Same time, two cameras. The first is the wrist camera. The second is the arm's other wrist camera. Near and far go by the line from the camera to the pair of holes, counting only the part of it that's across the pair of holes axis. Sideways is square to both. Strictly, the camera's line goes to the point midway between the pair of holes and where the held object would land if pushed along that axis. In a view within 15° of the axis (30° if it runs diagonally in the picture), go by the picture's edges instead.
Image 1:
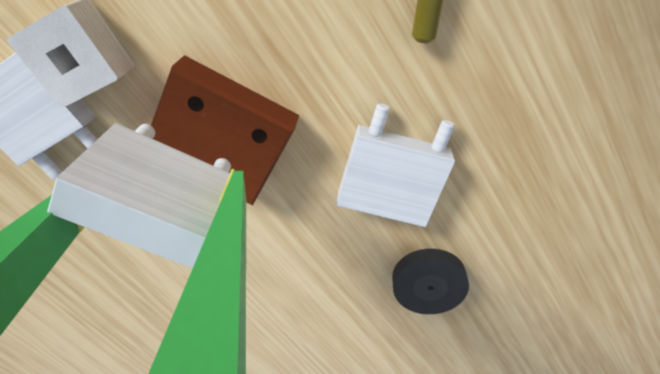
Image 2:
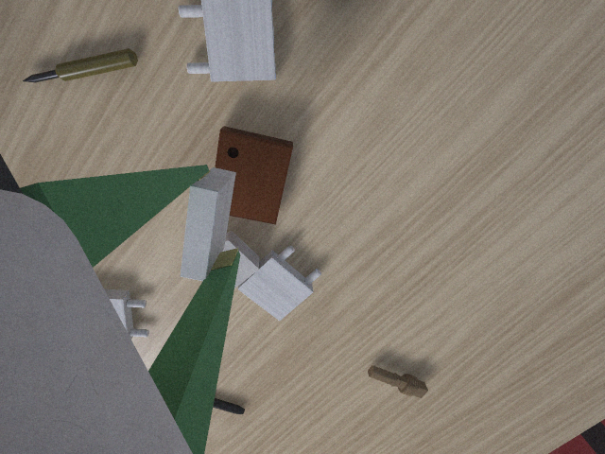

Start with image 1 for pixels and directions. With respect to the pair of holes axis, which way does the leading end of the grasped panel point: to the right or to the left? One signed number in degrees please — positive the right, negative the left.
-4
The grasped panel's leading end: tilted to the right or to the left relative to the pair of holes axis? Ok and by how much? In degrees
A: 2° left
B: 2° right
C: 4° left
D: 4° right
C
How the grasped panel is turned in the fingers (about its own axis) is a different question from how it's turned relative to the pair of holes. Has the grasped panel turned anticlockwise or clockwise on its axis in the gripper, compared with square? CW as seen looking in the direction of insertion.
clockwise
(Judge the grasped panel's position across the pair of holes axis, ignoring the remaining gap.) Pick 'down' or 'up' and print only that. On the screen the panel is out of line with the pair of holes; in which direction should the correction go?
down
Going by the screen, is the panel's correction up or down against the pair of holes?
The correction is down on the screen.
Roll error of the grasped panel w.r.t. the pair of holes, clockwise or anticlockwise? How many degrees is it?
anticlockwise, 1°
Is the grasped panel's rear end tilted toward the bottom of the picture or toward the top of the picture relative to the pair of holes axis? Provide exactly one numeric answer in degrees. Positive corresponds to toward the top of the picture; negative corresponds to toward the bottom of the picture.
3
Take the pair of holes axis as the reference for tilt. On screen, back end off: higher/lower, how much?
Higher, 3°
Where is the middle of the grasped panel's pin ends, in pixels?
(185, 148)
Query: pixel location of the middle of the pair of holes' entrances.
(228, 120)
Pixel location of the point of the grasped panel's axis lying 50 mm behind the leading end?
(137, 223)
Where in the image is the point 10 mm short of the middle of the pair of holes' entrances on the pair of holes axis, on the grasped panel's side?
(221, 130)
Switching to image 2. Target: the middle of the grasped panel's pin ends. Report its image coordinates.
(224, 202)
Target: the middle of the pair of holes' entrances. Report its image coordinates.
(229, 174)
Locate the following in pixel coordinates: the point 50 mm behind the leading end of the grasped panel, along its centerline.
(200, 233)
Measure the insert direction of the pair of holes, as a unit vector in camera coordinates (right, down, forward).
[-0.05, -0.41, 0.91]
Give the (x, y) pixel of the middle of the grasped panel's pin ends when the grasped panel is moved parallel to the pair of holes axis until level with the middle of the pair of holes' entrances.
(231, 186)
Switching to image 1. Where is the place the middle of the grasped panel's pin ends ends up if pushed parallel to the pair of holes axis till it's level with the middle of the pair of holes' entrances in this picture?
(209, 116)
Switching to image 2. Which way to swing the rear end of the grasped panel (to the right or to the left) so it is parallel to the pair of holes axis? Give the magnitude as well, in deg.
right, 5°
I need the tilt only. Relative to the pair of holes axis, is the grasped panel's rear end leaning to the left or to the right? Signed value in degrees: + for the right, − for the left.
-5
